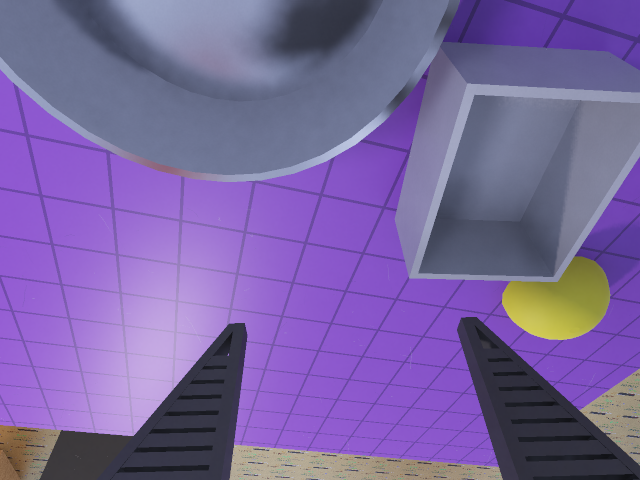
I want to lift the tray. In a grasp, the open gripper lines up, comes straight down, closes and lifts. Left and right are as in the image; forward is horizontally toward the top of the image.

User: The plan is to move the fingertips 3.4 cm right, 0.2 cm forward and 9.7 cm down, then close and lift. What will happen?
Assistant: It's held firmly, and lifts cleanly.

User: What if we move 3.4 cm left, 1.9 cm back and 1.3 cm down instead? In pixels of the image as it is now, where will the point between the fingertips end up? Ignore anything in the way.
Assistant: (254, 328)

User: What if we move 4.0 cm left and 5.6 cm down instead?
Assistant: (244, 216)

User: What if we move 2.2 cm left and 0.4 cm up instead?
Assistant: (280, 338)

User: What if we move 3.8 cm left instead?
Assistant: (229, 328)

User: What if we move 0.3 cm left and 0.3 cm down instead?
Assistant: (341, 318)

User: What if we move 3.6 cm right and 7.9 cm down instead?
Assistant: (417, 181)

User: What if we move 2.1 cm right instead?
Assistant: (421, 325)

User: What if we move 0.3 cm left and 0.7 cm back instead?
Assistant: (342, 338)
